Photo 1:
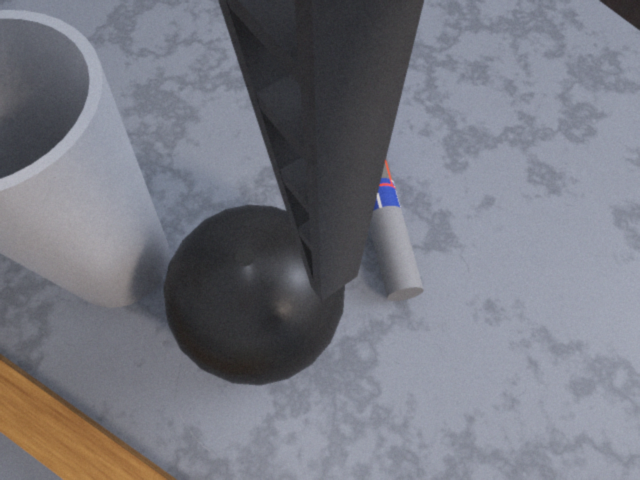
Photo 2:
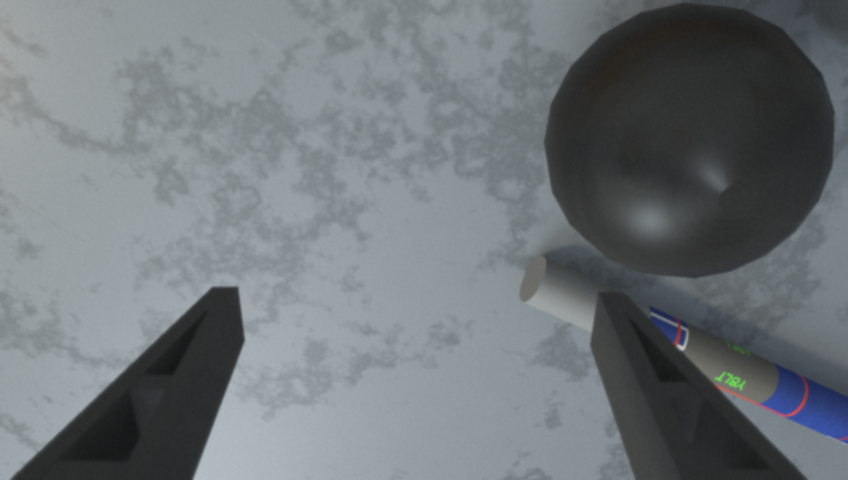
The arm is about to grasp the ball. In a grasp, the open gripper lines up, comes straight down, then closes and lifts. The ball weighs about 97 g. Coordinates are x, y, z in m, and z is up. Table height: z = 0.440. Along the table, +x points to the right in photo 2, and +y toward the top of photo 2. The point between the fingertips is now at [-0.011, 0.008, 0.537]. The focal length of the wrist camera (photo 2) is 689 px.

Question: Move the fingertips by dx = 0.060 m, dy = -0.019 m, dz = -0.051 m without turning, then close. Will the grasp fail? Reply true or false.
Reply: true

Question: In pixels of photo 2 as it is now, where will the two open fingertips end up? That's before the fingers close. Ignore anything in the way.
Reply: [532, 266] and [776, 269]
